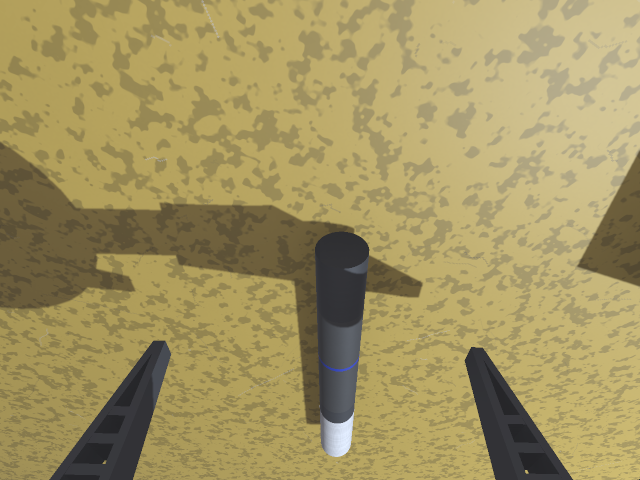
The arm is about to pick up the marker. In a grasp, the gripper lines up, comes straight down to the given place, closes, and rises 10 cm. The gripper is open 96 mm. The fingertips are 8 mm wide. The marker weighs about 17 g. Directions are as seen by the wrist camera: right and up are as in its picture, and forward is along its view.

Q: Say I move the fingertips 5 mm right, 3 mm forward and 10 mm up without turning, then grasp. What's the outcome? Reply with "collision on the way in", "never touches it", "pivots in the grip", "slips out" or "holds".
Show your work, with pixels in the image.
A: Open fingertips: (188, 315) and (480, 321)
Their height above the table: 14 mm
Way in: clear.
The fingers overlap it by 2 mm from their tips.
They meet a corner or a slope.
That's too steep for friction to hold.
Answer: slips out

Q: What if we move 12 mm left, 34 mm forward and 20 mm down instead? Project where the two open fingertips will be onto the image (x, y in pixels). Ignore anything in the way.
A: (172, 372) and (407, 377)

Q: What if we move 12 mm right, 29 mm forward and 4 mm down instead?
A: (228, 336) and (471, 342)

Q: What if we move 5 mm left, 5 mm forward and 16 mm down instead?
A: (157, 390) and (445, 396)

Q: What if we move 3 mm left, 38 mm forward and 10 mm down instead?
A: (195, 346) and (425, 351)
